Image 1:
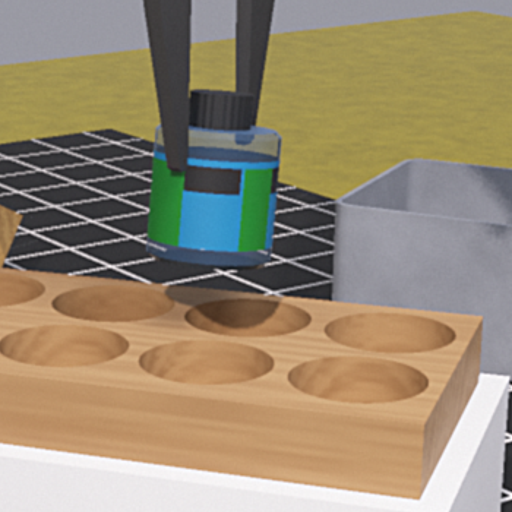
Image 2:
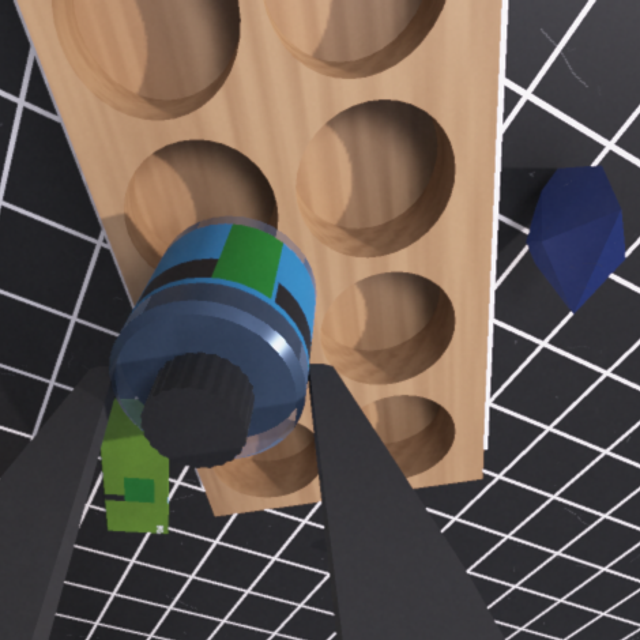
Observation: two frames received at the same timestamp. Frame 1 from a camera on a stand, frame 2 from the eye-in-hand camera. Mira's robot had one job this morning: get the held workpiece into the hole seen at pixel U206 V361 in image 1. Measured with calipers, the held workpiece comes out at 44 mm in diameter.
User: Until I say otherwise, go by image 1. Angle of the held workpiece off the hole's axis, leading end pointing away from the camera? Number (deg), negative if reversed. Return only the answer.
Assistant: -7
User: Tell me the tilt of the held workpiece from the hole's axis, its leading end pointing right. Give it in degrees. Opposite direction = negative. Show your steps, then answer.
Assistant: Leading end at x=207, y=259
50 mm back along its center line: x=219, y=118
If it were straight, that would be at x=209, y=120
The difference has a component of 10.0 px right
At about 2.9 px/mm, that's 10.0 / 2.9 = 3.4 mm
Its tail end leans asin(3.4 / 50) = 4° that way, so its leading end points left
So: -4
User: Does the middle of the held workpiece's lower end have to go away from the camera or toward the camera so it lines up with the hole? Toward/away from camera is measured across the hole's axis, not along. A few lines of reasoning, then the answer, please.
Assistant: Image 1: leading end at x=207, y=259, hole at x=206, y=361
Image 2: leading end at x=237, y=289, hole at x=375, y=185
Let g be the gap along the axis, d the offset away from image 1's camera, and s the offset to the right in image 1
s ≈ -0.1 mm
In image 1 it looks 35.9 mm out along the axis: 0.94 g + 0.33 d = 35.9
In image 2 it looks -44.6 mm across the axis (right is positive): -1.0 d + 0.01 s = -44.6
Solving: g = 22.5 mm, d = 44.6 mm
So: Toward
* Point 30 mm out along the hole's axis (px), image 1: x=207, y=275
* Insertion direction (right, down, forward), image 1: [0.01, 0.95, 0.31]
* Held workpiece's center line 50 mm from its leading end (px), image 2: x=202, y=402
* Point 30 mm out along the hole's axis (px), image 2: x=393, y=228
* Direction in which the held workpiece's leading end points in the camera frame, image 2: [0.12, -0.62, 0.78]
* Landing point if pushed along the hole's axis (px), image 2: x=239, y=252
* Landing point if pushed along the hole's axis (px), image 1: x=206, y=320
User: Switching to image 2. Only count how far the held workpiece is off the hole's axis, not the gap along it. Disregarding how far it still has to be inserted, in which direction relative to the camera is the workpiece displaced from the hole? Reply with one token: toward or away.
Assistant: away
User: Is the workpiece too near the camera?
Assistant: No
